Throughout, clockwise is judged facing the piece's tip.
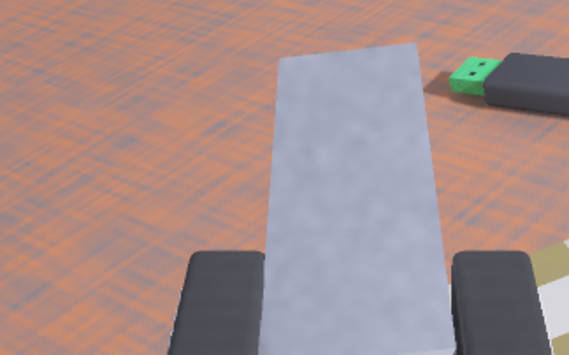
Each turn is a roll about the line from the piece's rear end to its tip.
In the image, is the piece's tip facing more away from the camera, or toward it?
away

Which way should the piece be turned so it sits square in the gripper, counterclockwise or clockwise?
counterclockwise
